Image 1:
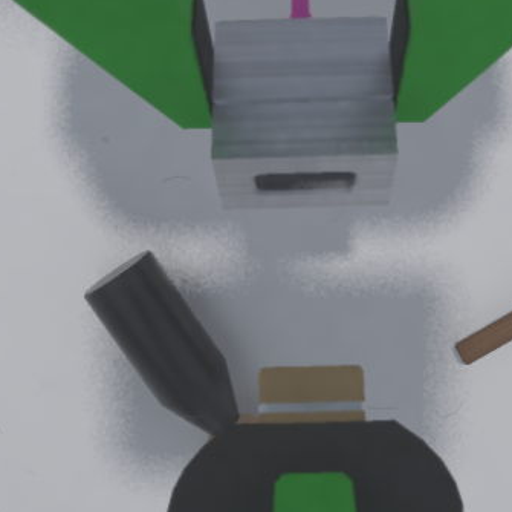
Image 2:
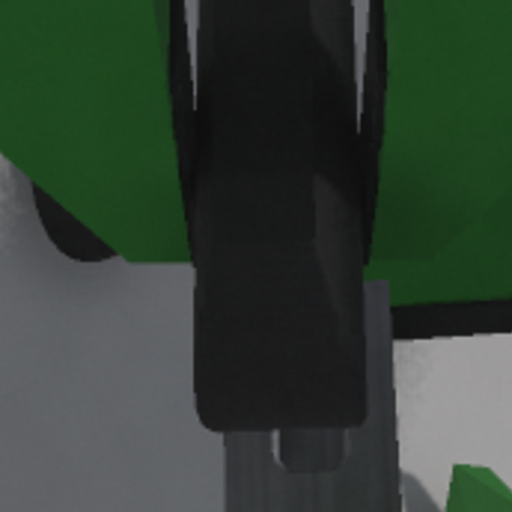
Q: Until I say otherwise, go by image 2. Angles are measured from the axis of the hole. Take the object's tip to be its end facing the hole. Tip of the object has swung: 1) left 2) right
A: 2
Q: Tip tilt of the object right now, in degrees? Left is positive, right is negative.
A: -3°
